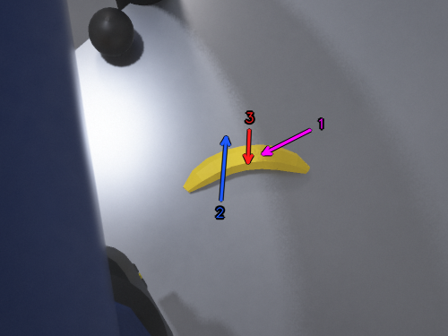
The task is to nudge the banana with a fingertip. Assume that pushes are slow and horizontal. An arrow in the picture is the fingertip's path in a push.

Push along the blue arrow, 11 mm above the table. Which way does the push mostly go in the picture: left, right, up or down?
up

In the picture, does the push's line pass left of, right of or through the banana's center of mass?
Left of it

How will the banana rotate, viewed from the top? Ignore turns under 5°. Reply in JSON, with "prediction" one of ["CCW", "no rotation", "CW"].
{"prediction": "CW"}
